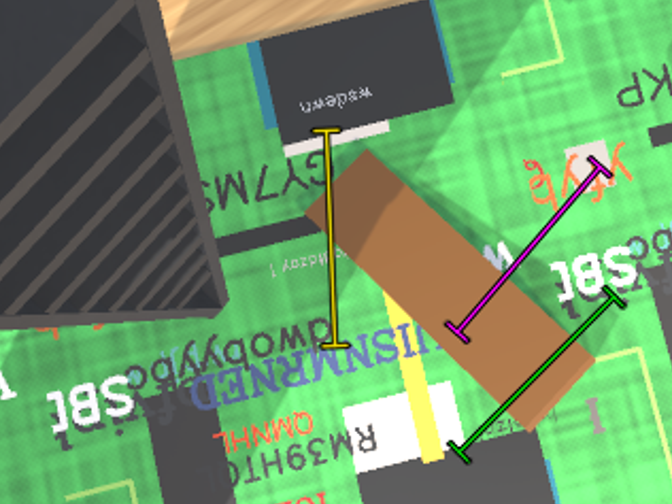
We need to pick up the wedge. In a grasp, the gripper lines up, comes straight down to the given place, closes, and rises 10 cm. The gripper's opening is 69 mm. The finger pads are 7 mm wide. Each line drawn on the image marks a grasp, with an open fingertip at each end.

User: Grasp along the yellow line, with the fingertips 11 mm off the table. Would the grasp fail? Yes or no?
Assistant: Yes
